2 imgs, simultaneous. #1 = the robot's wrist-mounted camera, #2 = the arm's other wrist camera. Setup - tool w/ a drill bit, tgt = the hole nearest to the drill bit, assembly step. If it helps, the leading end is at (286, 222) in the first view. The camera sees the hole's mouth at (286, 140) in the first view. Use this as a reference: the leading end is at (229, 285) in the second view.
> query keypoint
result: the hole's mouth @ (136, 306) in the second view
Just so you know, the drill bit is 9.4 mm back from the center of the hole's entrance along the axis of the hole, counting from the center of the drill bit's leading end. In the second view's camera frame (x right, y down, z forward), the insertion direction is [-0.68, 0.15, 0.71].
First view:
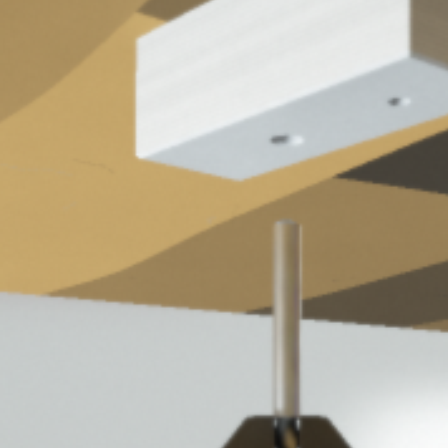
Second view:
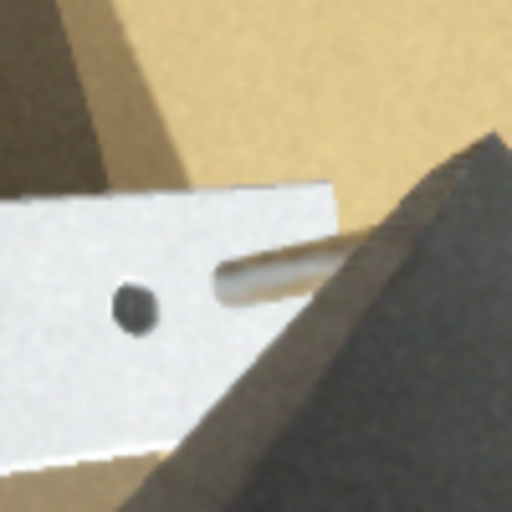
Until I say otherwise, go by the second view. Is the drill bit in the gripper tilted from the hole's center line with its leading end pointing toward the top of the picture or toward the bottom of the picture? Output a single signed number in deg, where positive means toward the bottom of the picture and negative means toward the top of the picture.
-0.2
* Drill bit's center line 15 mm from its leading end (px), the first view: (286, 355)
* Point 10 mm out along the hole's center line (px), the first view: (286, 228)
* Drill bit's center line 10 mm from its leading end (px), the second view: (337, 261)
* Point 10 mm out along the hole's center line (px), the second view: (235, 284)
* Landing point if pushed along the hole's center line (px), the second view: (136, 306)
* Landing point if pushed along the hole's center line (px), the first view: (286, 140)
